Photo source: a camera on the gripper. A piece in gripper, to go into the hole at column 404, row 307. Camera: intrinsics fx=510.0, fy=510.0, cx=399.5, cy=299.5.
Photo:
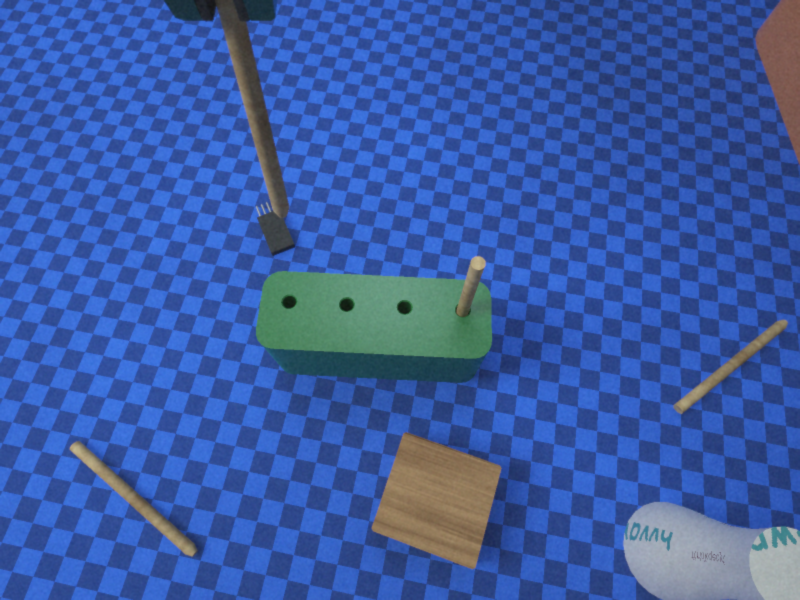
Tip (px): (282, 214)
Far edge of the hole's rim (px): (403, 300)
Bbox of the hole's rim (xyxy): [397, 300, 411, 313]
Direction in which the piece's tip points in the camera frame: [-0.02, 0.54, 0.84]
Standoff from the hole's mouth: 55.6 mm
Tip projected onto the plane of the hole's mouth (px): (315, 295)
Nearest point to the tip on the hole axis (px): (406, 230)
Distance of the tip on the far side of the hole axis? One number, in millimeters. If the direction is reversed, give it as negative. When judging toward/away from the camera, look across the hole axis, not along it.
11.4
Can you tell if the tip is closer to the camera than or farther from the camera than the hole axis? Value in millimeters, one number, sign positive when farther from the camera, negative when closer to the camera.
11.4
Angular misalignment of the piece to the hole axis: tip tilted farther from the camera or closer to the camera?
Closer
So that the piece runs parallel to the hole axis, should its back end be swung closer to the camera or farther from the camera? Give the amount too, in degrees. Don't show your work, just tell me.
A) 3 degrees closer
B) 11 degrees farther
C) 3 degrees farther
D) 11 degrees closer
D
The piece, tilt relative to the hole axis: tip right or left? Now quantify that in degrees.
Left, 3 degrees
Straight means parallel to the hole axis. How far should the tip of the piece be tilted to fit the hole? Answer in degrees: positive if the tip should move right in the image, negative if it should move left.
+3°
